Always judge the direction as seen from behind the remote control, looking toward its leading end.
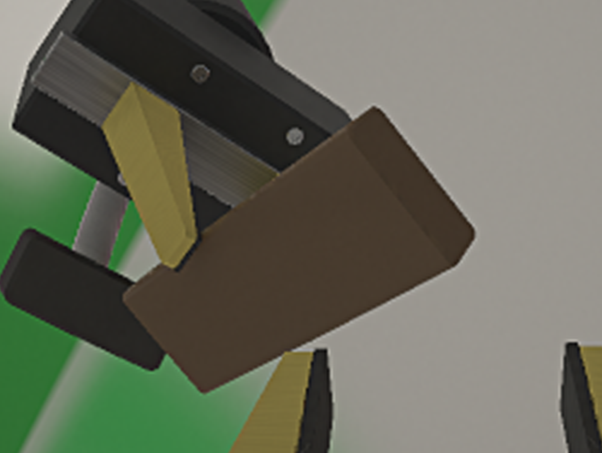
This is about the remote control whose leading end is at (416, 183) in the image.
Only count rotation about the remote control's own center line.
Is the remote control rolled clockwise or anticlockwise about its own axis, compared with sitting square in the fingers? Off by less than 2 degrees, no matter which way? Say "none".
anticlockwise
